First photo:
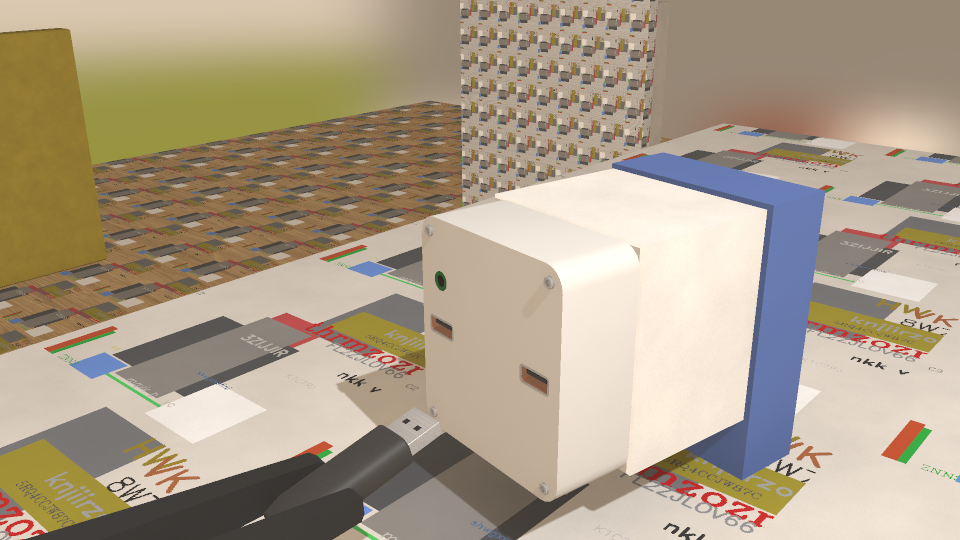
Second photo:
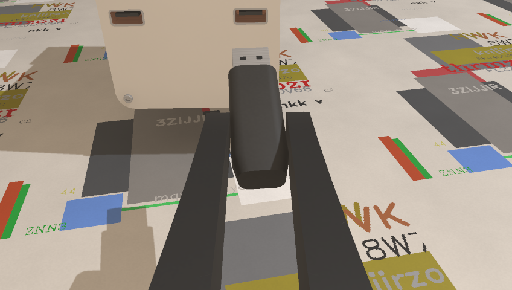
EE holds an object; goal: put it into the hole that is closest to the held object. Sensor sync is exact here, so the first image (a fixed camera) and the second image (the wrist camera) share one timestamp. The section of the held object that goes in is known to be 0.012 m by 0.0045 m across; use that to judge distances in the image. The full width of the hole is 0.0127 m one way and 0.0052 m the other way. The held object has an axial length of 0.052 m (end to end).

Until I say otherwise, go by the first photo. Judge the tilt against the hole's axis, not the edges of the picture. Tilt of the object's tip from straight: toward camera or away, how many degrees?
Toward, 6°
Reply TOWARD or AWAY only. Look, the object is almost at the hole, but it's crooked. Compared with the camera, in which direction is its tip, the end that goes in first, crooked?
TOWARD
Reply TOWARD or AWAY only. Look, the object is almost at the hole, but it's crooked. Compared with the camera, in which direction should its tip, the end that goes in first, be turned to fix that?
AWAY
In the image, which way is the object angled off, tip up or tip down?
Tip up
